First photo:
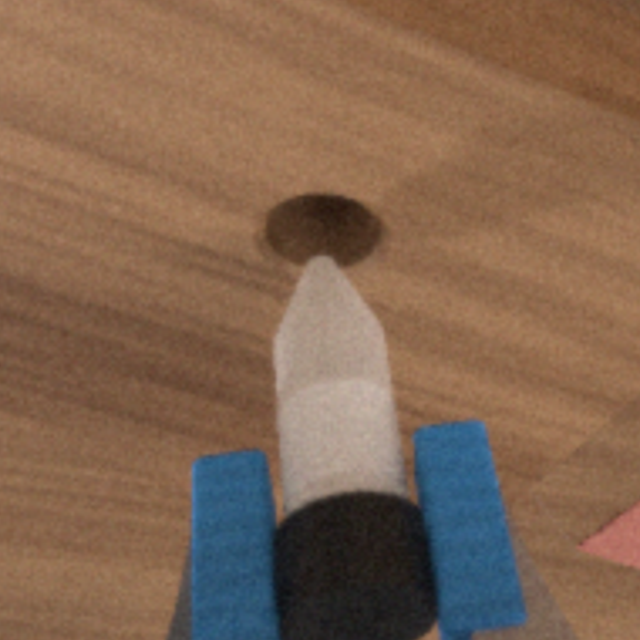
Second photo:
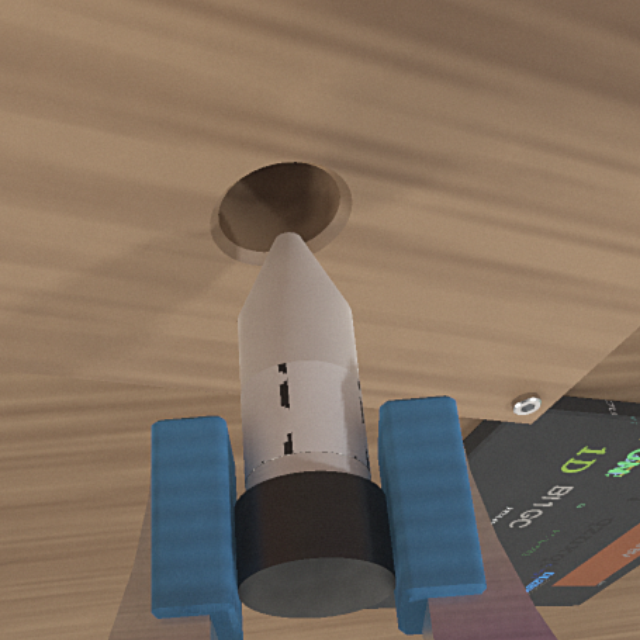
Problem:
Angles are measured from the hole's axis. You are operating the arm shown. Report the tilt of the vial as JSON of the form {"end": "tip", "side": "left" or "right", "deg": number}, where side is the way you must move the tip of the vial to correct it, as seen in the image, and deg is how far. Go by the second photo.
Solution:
{"end": "tip", "side": "left", "deg": 7.8}

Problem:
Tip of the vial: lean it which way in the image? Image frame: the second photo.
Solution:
Left
